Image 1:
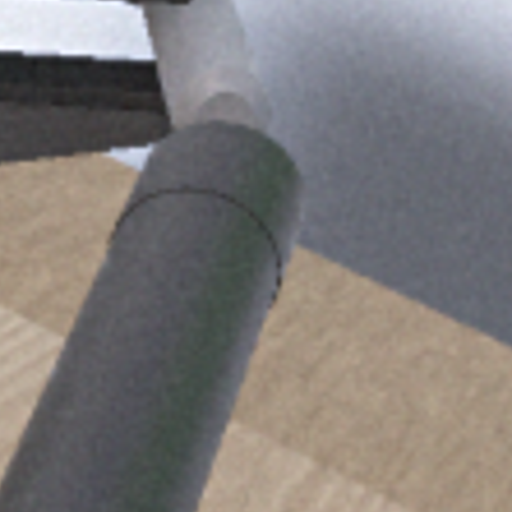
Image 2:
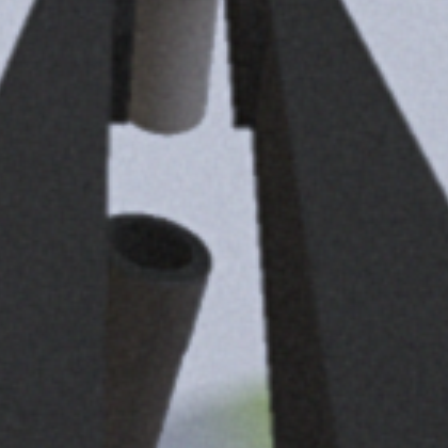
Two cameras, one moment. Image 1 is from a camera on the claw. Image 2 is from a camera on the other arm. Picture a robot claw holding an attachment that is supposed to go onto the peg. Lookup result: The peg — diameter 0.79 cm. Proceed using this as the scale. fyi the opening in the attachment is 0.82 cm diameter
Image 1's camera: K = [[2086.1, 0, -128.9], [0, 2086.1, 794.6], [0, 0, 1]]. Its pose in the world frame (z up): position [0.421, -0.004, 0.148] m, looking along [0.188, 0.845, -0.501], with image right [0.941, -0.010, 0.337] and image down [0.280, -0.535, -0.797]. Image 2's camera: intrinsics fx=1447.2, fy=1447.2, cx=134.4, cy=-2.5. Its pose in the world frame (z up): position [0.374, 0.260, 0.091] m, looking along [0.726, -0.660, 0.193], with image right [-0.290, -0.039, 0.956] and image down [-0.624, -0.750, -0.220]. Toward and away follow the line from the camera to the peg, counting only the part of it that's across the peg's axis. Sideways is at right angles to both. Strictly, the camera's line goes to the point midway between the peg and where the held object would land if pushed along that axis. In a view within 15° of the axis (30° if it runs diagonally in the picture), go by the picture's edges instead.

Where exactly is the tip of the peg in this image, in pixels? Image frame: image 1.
(223, 122)
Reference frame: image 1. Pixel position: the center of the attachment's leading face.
(221, 197)
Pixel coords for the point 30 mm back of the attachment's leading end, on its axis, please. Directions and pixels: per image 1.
(123, 438)
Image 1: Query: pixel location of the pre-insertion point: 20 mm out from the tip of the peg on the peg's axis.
(255, 221)
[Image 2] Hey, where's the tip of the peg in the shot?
(162, 116)
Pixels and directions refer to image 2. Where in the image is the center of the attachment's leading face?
(152, 246)
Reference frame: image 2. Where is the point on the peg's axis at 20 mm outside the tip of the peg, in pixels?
(150, 258)
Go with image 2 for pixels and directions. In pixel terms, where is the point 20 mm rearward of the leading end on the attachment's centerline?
(108, 408)
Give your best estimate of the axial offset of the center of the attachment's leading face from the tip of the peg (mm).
16 mm
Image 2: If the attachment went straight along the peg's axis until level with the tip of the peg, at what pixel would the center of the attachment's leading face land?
(162, 131)
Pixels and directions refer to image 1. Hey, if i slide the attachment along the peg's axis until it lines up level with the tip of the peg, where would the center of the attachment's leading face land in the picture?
(199, 121)
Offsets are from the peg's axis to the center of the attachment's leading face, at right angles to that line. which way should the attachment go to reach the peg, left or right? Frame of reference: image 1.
right
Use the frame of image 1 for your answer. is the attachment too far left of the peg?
yes
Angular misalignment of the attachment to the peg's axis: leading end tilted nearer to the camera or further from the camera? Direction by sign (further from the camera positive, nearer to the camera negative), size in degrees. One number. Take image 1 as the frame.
-2
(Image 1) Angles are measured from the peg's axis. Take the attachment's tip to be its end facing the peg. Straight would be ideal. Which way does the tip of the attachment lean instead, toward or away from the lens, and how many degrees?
Toward the lens, 2°
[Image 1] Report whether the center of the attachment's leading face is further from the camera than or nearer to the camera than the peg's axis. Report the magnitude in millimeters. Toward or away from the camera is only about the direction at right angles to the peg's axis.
nearer, 1 mm
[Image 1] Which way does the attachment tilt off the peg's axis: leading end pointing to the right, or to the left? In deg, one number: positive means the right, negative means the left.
20
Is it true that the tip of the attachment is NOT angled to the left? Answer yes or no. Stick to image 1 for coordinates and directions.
yes
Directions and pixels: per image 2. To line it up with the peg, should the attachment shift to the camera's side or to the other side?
the other side
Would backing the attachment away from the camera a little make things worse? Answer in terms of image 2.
No
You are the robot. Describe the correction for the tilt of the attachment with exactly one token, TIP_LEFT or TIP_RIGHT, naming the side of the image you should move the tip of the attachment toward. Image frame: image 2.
TIP_LEFT
